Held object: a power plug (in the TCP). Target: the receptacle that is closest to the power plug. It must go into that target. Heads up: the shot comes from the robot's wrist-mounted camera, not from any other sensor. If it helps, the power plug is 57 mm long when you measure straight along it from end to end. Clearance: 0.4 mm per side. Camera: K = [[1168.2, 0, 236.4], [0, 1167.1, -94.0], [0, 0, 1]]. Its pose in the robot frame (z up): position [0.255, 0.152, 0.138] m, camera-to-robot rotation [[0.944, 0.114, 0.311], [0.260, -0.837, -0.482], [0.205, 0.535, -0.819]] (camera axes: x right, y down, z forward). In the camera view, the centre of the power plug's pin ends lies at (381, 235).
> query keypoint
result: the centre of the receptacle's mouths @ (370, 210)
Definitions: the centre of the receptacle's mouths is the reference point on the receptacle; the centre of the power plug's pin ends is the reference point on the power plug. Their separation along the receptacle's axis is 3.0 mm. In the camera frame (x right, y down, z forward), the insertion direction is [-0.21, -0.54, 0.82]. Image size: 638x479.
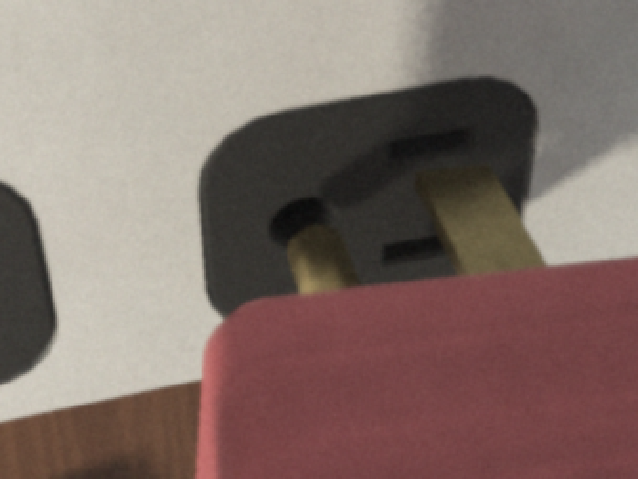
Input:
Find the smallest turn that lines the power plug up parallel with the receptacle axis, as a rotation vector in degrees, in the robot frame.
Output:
[4, 2, 0]

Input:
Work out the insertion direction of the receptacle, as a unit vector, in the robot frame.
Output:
[0.00, 0.00, -1.00]

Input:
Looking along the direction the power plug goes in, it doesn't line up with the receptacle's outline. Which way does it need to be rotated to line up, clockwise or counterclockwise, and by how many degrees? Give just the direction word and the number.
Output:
counterclockwise 7

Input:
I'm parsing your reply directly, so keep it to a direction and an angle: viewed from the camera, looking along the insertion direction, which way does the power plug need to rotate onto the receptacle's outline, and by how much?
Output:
counterclockwise 7°

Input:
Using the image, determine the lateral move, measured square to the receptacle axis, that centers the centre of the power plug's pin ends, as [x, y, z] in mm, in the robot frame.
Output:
[0.0, -0.2, 0.0]

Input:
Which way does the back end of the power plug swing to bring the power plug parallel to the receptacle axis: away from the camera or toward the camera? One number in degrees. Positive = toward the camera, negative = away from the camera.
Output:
-4

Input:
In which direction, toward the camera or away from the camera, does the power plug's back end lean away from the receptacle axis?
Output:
toward

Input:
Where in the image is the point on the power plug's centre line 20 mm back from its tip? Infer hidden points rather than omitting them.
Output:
(469, 441)

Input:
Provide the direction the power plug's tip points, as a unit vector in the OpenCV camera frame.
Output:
[-0.20, -0.47, 0.86]

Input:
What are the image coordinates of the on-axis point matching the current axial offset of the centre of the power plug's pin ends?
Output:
(380, 237)

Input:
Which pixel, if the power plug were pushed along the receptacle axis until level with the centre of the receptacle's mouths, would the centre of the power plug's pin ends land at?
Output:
(370, 208)

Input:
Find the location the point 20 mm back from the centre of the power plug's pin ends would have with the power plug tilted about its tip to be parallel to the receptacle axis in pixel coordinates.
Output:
(469, 455)

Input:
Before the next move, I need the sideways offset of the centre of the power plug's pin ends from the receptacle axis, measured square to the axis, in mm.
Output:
0 mm
